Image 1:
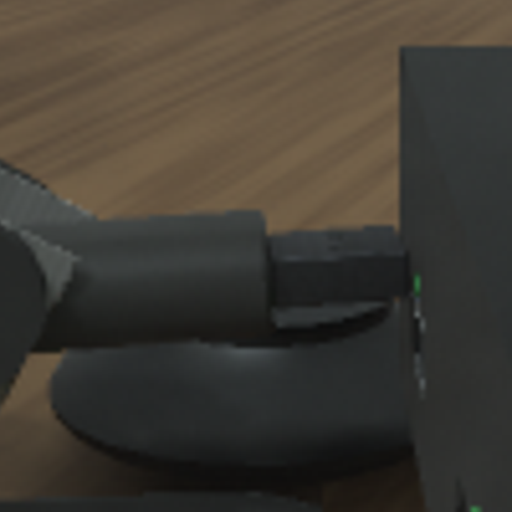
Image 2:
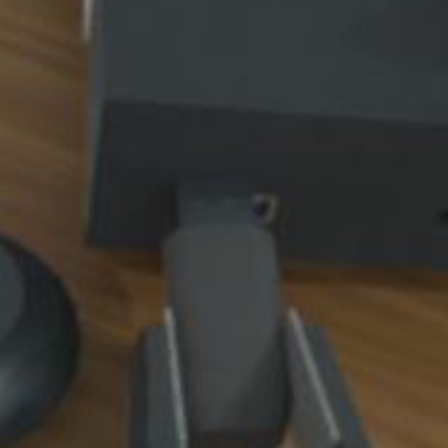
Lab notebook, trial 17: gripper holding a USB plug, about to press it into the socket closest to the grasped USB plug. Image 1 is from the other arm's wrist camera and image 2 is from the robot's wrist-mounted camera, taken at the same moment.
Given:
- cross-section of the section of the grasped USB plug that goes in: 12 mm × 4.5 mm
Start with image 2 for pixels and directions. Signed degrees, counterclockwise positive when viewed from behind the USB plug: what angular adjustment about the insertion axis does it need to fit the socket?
-5.7

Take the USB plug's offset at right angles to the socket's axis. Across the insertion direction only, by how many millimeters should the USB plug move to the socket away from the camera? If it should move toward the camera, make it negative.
+7 mm

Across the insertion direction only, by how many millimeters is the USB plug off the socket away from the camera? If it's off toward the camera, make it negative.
-7 mm

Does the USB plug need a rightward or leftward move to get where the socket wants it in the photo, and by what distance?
Rightward, 3 mm

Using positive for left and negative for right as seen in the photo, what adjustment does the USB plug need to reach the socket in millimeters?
-3 mm

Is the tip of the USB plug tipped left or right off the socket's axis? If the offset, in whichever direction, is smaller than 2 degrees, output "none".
none

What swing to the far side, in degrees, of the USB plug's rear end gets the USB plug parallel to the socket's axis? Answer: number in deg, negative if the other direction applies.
-3.1

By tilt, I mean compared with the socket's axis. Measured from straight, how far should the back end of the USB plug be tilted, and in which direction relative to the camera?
3.1°, toward the camera
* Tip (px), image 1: (403, 260)
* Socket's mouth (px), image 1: (418, 340)
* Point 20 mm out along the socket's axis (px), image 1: (191, 346)
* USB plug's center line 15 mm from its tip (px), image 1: (235, 272)
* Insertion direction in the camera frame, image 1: [0.98, -0.03, 0.17]
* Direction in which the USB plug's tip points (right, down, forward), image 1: [0.98, -0.09, 0.18]
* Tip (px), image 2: (211, 184)
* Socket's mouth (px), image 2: (232, 207)
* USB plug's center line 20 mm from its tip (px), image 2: (221, 284)
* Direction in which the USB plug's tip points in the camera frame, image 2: [-0.03, -0.82, 0.57]
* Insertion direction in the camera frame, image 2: [0.00, -0.79, 0.61]
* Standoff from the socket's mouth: 1 mm
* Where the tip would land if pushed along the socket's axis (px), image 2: (211, 180)
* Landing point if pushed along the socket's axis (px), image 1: (414, 260)

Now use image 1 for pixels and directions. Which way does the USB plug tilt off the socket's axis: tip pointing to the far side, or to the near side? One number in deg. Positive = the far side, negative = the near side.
0.9
